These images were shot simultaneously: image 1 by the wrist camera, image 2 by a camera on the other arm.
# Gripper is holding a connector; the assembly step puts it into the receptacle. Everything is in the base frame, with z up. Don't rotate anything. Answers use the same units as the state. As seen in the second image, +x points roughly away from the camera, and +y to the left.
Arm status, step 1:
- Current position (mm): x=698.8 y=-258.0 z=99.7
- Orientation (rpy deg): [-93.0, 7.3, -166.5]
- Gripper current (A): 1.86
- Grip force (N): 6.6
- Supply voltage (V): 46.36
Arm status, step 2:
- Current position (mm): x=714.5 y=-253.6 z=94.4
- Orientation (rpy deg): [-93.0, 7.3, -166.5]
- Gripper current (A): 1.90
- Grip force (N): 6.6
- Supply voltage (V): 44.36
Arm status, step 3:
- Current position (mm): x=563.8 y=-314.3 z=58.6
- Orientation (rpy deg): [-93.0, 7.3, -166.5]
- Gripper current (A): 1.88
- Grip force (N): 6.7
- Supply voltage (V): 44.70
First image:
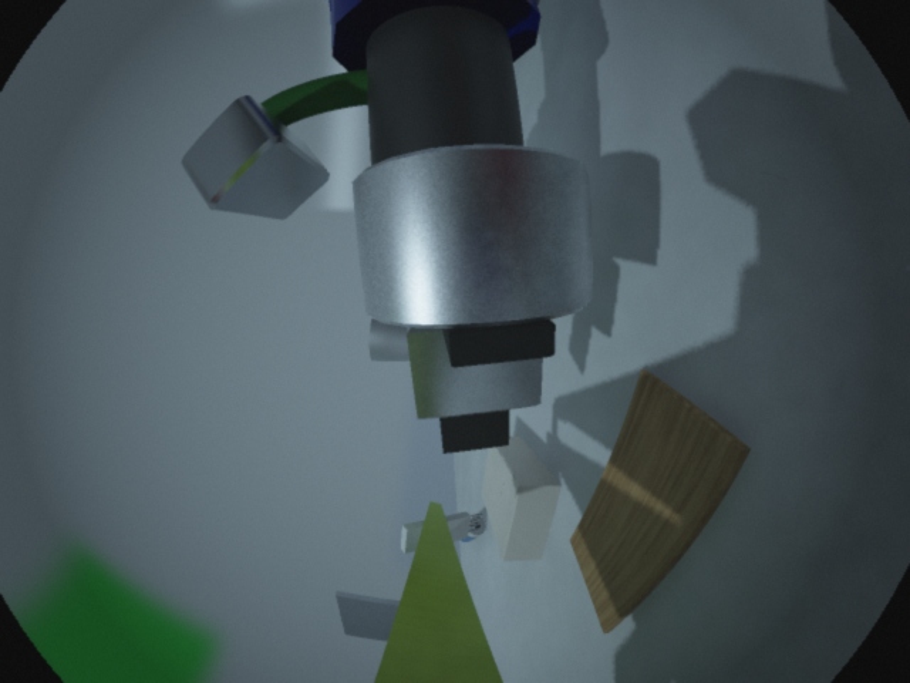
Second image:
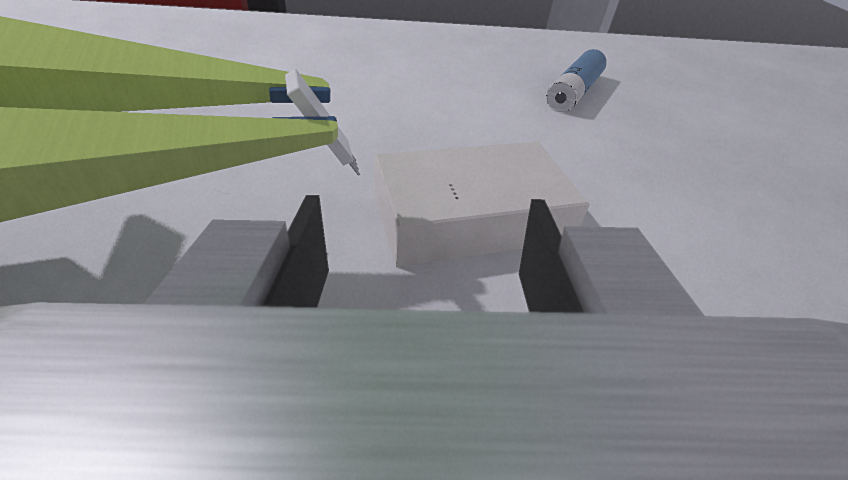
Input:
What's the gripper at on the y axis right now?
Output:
-314.3
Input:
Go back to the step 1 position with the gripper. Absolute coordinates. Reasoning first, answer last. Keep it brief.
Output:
Now at x=563.8 y=-314.3 z=58.6
Move by x=135.0 y=56.3 z=41.1
x: 563.8 + 135.0 = 698.8
y: -314.3 + 56.3 = -258.0
z: 58.6 + 41.1 = 99.7
Answer: x=698.8 y=-258.0 z=99.7
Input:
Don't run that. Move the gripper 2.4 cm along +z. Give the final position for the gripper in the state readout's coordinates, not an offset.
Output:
x=563.8 y=-314.3 z=82.6
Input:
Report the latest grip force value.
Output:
6.7 N
